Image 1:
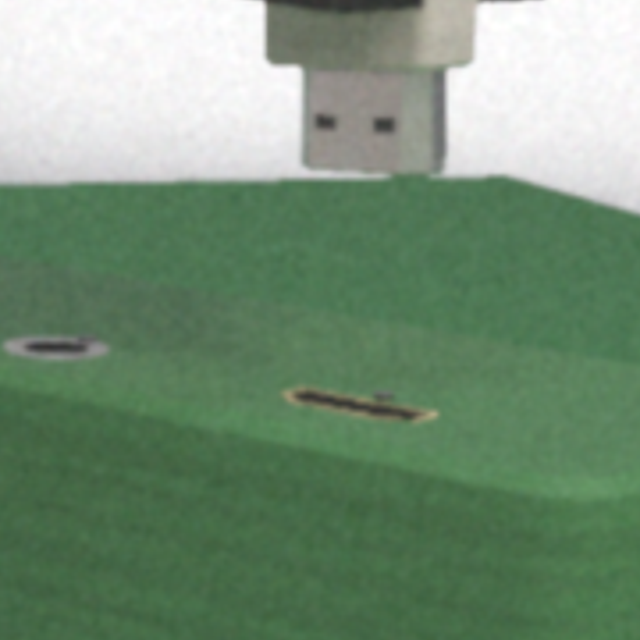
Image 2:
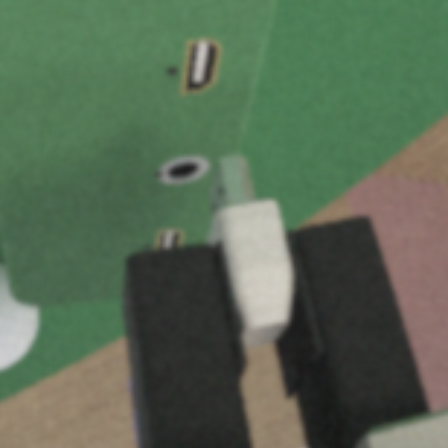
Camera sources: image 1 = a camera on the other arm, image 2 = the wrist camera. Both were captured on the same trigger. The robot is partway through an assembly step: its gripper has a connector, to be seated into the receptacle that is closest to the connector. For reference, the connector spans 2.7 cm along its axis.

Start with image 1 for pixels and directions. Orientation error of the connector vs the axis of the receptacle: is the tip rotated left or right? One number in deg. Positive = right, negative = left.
3

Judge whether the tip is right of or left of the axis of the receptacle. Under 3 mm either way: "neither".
neither
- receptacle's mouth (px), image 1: [353, 406]
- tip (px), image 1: [367, 171]
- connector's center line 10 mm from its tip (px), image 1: [368, 55]
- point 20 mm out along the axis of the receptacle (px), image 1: [366, 188]
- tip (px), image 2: [226, 173]
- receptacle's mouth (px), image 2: [201, 66]
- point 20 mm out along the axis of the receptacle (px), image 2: [225, 165]
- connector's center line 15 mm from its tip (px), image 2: [245, 260]
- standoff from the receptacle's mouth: 22 mm
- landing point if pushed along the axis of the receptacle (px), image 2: [201, 66]
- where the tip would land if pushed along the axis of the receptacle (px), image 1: [353, 406]
